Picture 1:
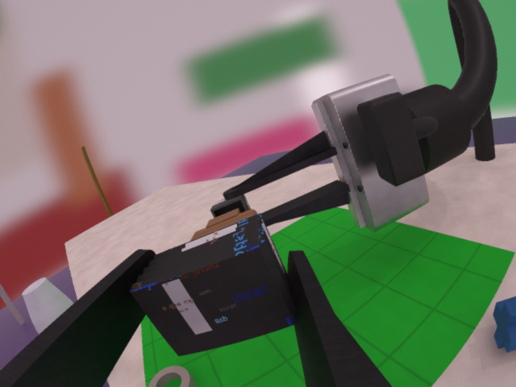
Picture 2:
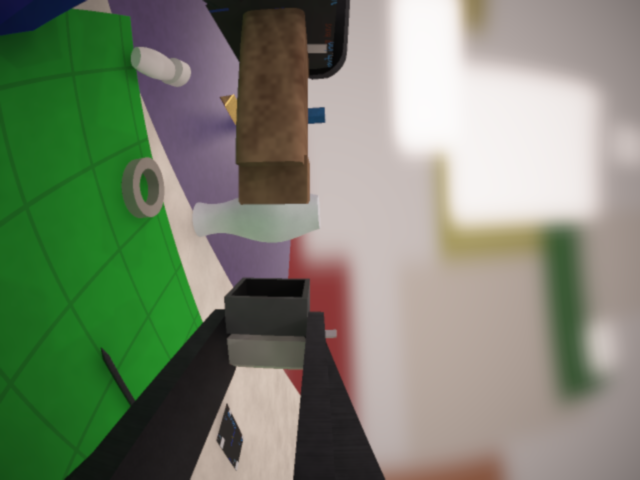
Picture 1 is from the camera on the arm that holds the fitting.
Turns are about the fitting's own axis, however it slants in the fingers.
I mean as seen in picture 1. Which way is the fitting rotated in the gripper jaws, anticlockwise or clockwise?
Anticlockwise
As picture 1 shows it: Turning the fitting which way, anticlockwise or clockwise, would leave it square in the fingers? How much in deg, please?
Clockwise, 22.2 deg
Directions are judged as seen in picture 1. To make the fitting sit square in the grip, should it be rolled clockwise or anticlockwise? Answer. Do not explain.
Clockwise
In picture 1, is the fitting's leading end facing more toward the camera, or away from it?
Away
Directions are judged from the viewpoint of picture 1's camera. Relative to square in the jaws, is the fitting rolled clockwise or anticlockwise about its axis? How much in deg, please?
Anticlockwise, 22.2 deg
